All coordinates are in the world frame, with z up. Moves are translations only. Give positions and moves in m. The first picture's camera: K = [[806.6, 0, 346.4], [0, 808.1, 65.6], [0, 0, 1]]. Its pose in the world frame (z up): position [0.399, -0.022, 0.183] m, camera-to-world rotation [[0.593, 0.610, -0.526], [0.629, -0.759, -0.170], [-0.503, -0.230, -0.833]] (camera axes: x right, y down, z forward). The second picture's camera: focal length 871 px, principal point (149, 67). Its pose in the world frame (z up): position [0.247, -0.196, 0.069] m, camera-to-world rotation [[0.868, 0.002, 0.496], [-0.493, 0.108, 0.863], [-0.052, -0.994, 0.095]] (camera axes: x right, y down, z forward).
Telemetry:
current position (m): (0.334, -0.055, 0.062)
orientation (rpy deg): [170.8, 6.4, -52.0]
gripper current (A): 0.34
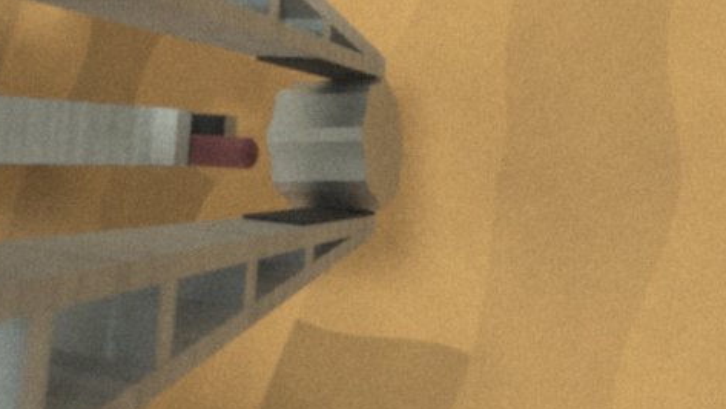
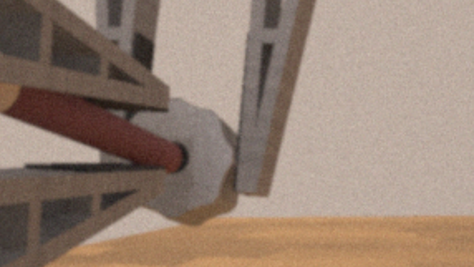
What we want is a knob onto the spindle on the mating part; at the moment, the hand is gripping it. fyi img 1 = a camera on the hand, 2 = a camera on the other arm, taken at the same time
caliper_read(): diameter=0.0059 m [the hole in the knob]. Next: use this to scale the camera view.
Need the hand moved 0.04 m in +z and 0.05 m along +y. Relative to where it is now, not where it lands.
(0.000, 0.050, 0.040)
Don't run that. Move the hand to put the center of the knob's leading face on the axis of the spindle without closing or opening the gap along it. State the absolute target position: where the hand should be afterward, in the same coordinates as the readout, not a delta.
(0.335, -0.056, 0.061)
